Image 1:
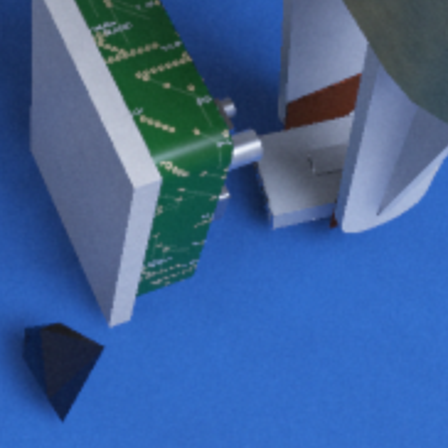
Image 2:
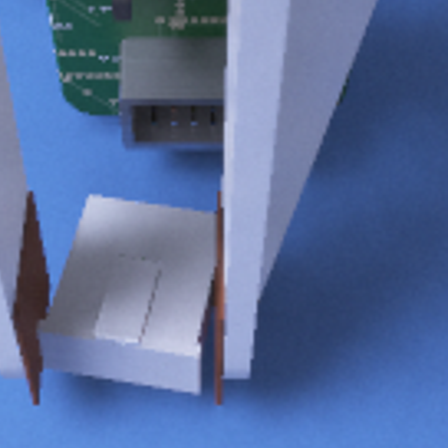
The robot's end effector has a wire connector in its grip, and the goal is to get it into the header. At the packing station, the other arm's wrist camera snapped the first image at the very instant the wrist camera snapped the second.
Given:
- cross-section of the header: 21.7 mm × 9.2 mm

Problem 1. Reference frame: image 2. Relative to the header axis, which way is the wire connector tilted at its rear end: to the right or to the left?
Left
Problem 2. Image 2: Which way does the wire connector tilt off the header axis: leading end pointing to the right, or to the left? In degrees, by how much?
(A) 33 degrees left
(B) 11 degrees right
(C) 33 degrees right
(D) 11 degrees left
B
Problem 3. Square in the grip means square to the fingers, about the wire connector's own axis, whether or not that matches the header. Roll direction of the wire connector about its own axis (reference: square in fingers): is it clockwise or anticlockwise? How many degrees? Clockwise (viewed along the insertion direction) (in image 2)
0 degrees
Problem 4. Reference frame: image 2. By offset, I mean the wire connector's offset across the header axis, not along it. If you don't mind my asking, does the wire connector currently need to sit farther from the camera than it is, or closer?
closer
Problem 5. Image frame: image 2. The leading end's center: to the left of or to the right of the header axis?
Left
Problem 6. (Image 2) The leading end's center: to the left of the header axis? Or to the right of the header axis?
Left
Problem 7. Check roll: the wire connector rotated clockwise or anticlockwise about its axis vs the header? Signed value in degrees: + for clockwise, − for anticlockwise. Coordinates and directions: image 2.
-1
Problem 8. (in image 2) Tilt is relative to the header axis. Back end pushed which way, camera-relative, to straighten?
Away from the camera.
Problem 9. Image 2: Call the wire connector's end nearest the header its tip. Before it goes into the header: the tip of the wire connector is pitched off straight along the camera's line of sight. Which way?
Away from the lens
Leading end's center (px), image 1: (260,183)
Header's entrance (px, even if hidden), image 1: (203,164)
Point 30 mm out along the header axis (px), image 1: (317,125)
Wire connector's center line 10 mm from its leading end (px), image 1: (301,174)
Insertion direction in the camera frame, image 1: [-0.94, 0.32, -0.15]
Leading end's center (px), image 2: (158,222)
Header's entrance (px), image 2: (203,125)
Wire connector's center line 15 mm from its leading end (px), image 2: (136,299)
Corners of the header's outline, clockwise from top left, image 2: (130,106), (276,105), (272,143), (133,143)
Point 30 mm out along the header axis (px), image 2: (204,298)
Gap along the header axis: 0.013 m
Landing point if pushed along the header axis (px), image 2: (159,152)
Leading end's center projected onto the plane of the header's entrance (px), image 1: (211,200)
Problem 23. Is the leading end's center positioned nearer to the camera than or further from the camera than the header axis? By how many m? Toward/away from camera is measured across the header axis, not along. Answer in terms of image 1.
0.004 m further
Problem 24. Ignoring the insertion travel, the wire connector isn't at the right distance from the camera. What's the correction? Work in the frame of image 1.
Bring it closer to the camera.
